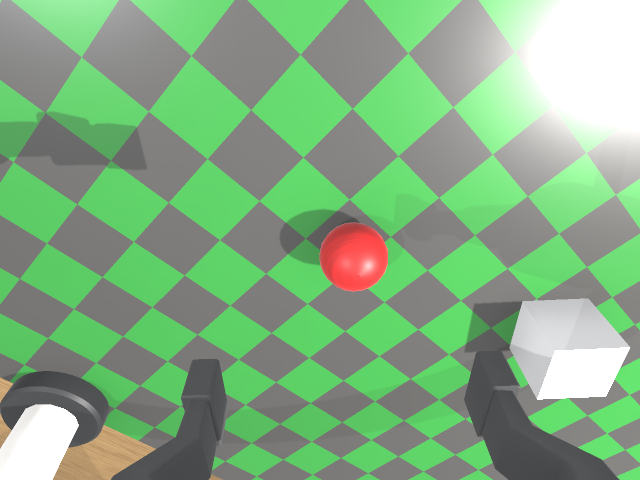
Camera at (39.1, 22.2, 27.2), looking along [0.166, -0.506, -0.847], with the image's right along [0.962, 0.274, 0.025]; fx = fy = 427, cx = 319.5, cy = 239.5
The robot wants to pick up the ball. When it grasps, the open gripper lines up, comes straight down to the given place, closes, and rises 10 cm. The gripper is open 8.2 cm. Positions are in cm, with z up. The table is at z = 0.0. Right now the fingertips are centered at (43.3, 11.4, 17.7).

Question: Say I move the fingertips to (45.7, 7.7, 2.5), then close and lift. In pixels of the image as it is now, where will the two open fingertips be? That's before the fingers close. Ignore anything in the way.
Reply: (285, 244) and (404, 241)

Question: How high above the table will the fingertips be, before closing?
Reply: 2.5 cm

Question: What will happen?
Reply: It's held firmly, and lifts cleanly.
